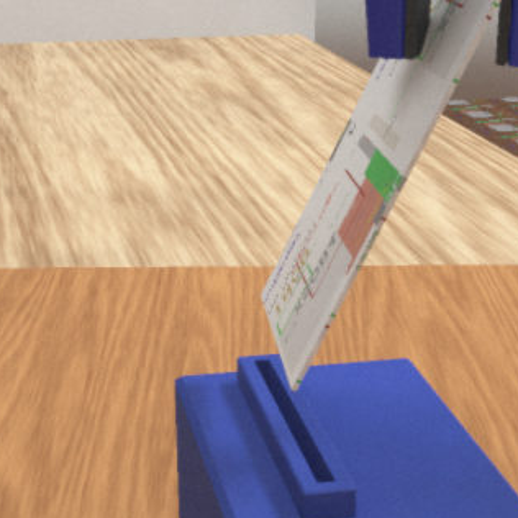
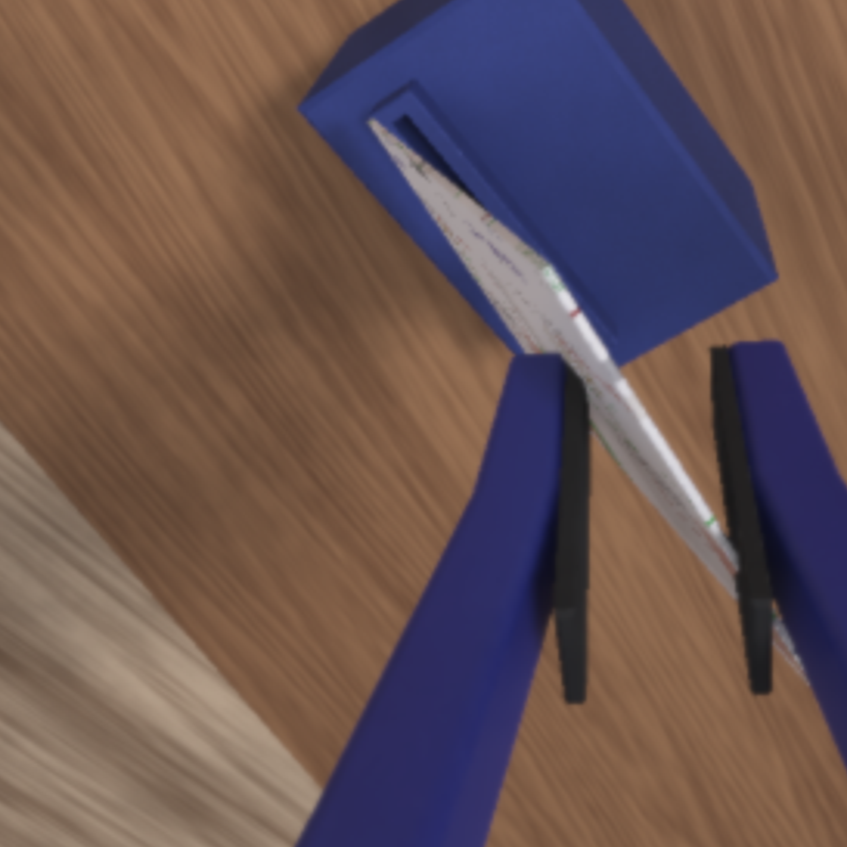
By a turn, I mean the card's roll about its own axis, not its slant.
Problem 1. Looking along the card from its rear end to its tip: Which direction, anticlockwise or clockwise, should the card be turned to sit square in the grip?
Clockwise
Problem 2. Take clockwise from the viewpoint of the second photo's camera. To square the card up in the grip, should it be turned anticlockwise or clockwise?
Clockwise
